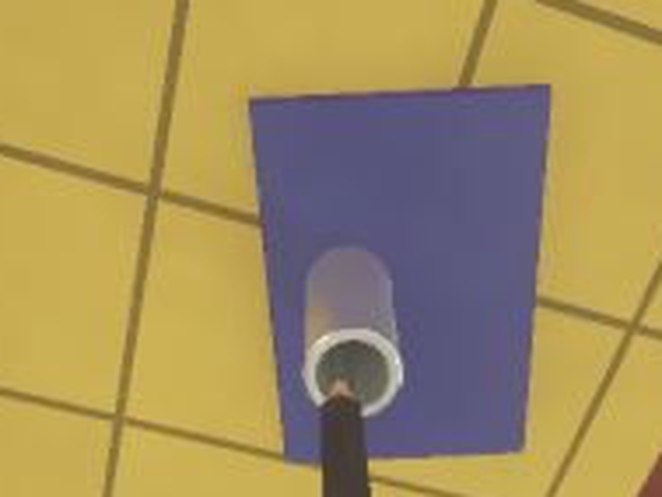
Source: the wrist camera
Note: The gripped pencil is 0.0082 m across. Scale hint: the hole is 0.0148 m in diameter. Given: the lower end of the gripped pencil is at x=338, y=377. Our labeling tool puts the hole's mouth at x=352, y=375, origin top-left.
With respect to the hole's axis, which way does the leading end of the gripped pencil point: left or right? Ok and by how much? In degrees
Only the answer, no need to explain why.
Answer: Left, 1°
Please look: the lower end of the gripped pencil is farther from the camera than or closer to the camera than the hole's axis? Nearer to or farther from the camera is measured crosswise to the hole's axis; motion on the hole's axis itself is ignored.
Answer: Closer
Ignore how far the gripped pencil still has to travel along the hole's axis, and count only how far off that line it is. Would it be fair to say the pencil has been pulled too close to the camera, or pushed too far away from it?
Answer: pulled
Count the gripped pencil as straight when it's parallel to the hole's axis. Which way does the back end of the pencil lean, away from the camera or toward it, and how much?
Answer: Toward the camera, 3 degrees.
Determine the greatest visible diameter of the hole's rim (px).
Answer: 75 px
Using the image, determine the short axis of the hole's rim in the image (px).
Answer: 69 px
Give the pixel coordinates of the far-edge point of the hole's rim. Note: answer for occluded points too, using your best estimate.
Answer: x=353, y=409
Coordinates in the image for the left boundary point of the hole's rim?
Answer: x=314, y=376
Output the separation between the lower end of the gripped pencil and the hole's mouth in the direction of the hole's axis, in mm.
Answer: 7.9 mm
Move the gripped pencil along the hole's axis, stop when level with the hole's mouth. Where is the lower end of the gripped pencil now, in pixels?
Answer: x=337, y=358
